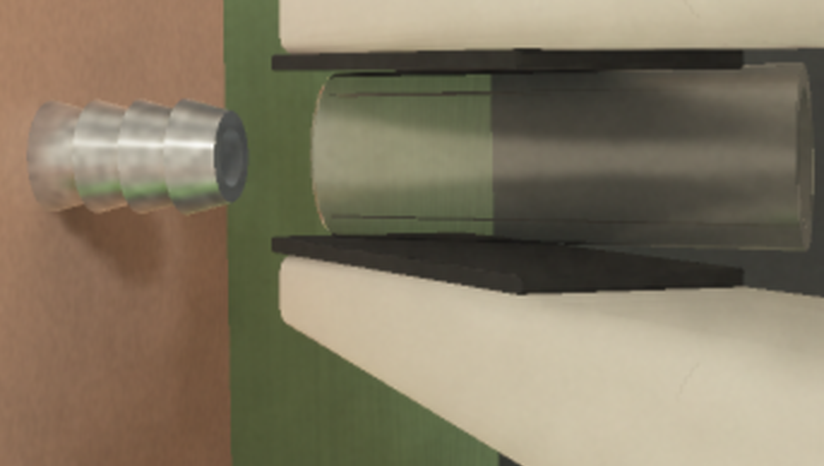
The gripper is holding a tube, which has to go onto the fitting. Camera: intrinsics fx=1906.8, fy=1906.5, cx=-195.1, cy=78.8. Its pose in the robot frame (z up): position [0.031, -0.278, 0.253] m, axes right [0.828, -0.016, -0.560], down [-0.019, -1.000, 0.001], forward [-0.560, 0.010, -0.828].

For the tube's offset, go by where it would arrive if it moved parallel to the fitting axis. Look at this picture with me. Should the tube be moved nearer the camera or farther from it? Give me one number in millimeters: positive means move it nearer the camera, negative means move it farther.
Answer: +4.0 mm
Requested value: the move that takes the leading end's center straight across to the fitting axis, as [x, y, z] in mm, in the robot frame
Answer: [0.0, 0.0, 4.0]
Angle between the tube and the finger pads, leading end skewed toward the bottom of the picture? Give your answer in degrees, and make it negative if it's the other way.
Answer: 1
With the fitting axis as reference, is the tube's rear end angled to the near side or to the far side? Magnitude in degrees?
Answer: 2° to the far side
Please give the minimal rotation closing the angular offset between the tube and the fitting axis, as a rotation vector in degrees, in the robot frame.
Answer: [0, -2, 0]
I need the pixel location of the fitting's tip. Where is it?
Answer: [231, 156]
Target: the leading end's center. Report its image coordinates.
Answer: [334, 155]
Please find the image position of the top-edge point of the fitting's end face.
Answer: [231, 110]
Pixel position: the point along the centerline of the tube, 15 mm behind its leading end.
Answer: [581, 156]
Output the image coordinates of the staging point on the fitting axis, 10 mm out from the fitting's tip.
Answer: [386, 157]
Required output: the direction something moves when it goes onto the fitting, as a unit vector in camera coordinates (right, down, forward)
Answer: [-0.83, 0.02, 0.56]
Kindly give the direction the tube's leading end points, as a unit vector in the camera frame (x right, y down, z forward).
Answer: [-0.84, 0.02, 0.54]
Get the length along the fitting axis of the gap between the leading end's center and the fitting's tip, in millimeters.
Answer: 5.4
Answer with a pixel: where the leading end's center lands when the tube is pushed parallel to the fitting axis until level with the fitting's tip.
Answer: [253, 155]
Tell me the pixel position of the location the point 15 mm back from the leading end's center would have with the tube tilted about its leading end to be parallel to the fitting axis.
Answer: [580, 156]
